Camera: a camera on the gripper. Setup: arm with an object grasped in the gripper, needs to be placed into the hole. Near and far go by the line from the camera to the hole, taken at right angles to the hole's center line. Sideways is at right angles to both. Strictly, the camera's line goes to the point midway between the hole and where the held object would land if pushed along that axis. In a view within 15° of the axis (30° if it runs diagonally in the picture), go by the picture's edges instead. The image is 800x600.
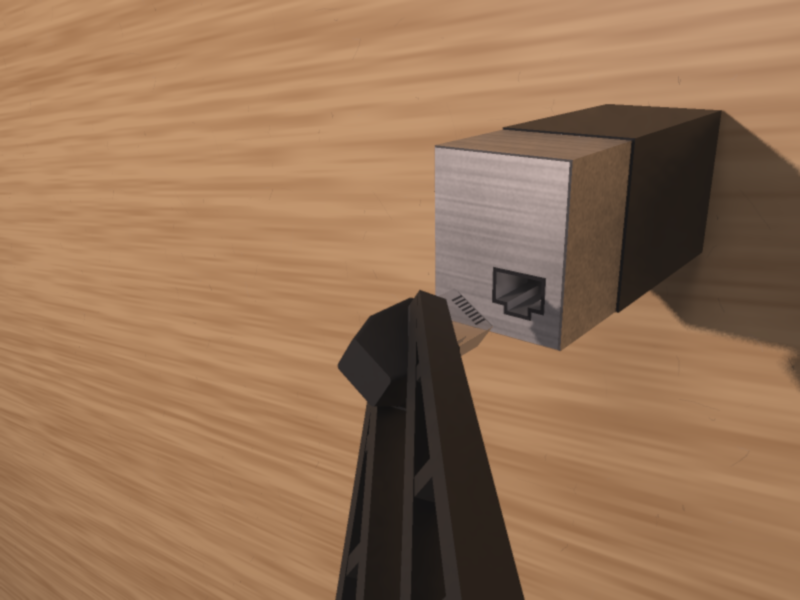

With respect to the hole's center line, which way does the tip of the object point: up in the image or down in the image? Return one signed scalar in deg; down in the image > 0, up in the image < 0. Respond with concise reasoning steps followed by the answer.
Tip at (467, 316)
30 mm back along its center line: (374, 366)
If it were straight, that would be at (374, 366)
The difference has a component of 0.1 px down in the image
At about 5.46 px/mm, that's 0.1 / 5.46 = 0.0 mm
Its rear end leans asin(0.0 / 30) = 0° that way
So: 0
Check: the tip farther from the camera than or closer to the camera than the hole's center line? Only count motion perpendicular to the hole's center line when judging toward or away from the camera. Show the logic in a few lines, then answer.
Tip at (467, 316), hole at (518, 290)
Gap along the axis ≈ 21.8 mm
Pushed straight in, it lands at (519, 288)
Its miss has a component of 2.4 px closer to the camera
Scale that way ≈ 3.52 px/mm
Offset = 2.4 / 3.52 = 0.7 mm
So: Closer
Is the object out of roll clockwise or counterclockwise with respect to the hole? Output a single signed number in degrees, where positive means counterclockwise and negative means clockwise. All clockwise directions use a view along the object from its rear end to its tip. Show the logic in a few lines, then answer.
Across its tip, its midline runs from (448, 298) to (485, 336)
Matched to the hole, that would run from (444, 310) to (490, 323)
So it's rolled about 33° clockwise
So: -33
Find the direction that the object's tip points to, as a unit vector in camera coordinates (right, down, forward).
[0.63, -0.29, 0.72]
